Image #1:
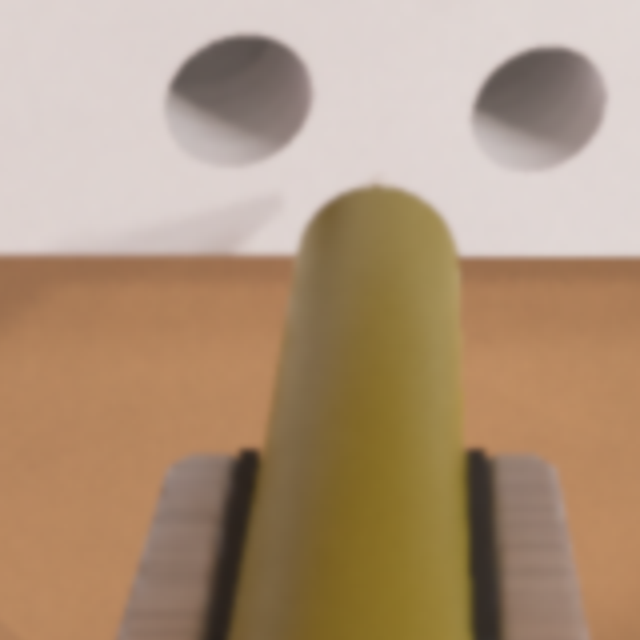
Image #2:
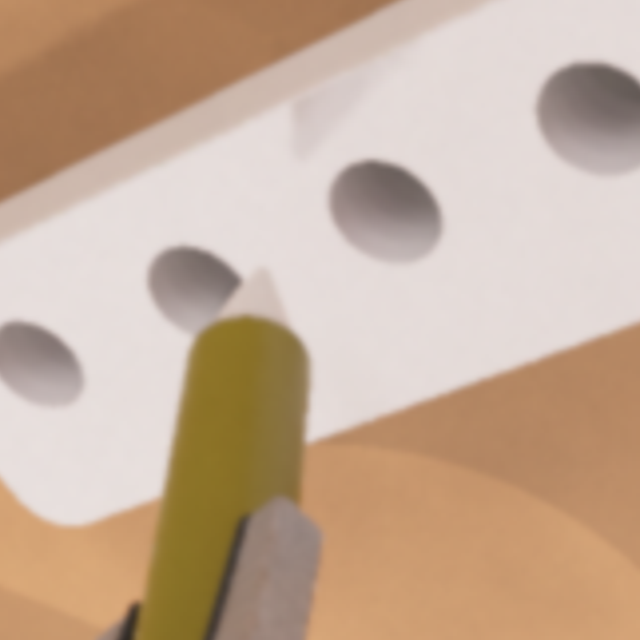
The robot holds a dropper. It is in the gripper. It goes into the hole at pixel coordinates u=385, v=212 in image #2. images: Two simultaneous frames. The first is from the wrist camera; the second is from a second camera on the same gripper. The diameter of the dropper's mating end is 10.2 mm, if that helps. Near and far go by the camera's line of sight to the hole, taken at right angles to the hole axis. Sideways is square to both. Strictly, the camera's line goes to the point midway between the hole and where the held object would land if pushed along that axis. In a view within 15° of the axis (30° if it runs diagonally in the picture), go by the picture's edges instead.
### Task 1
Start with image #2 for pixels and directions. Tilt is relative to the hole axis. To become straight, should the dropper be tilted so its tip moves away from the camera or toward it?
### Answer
It should be tilted so its tip moves toward the camera.
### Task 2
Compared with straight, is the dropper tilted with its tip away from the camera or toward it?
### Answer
It's tilted with its tip away from the camera.
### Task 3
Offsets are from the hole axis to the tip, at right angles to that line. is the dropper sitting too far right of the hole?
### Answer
no
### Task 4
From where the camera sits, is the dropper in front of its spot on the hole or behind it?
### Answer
behind
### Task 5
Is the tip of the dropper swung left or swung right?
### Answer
It's swung left.
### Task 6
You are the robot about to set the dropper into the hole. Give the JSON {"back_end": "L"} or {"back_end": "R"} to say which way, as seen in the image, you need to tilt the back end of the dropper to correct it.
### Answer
{"back_end": "L"}
